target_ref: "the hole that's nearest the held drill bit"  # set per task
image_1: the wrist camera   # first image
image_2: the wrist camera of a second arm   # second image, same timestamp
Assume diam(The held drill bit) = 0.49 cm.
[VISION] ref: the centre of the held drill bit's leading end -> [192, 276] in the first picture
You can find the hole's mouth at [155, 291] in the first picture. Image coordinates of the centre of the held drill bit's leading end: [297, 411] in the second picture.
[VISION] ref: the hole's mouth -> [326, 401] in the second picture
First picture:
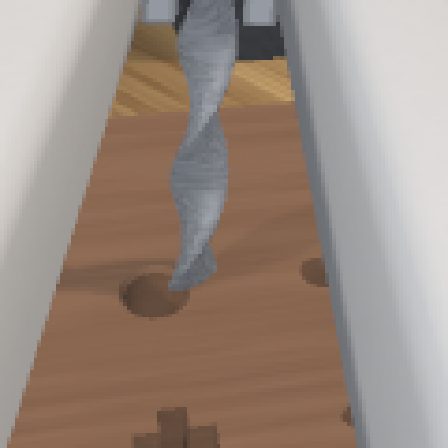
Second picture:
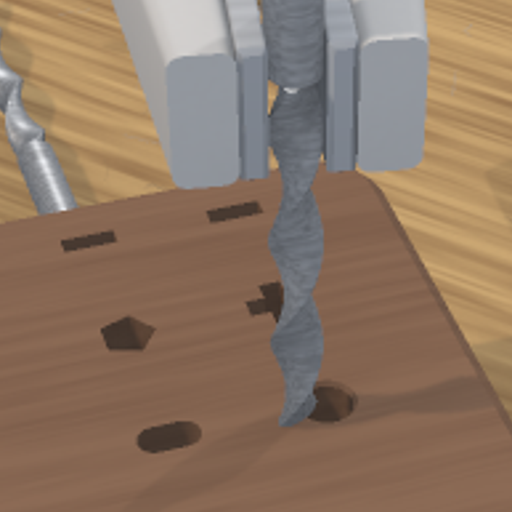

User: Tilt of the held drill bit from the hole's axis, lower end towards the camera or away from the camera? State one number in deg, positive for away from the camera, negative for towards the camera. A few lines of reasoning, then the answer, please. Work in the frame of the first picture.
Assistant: Lower end at [192, 276]
20 mm back along its center line: [206, 62]
If it were straight, that would be at [206, 73]
The difference has a component of 11.4 px away from the camera
At about 7.58 px/mm, that's 11.4 / 7.58 = 1.5 mm
Its top leans asin(1.5 / 20) = 4° that way, so its lower end points towards the camera
=> -4

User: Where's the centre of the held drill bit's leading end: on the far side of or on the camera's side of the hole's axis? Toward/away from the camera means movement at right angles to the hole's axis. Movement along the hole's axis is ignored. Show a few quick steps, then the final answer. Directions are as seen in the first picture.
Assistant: The first picture: lower end at [192, 276], hole at [155, 291]
The second picture: lower end at [297, 411], hole at [326, 401]
Let g be the gap along the axis, d the offset away from the first picture's camera, and s the offset to the right in the first picture
s ≈ 3.0 mm
In the first picture it looks 1.1 mm out along the axis: 0.74 g + 0.67 d - 0.01 s = 1.1
In the second picture it looks -1.0 mm out along the axis: 0.74 g - 0.66 d - 0.1 s = -1.0
Solving: g = 0.3 mm, d = 1.4 mm
=> far side

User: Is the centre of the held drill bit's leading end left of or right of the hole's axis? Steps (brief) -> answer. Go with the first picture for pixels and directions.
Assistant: Lower end at [192, 276], hole at [155, 291]
Gap along the axis ≈ 0.3 mm
Pushed straight in, it lands at [192, 279]
Its miss has a component of 36.2 px right
Scale that way ≈ 12.13 px/mm
Offset = 36.2 / 12.13 = 3.0 mm
=> right
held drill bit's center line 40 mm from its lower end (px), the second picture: [293, 63]
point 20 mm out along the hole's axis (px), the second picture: [324, 230]
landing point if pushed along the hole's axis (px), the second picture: [297, 414]
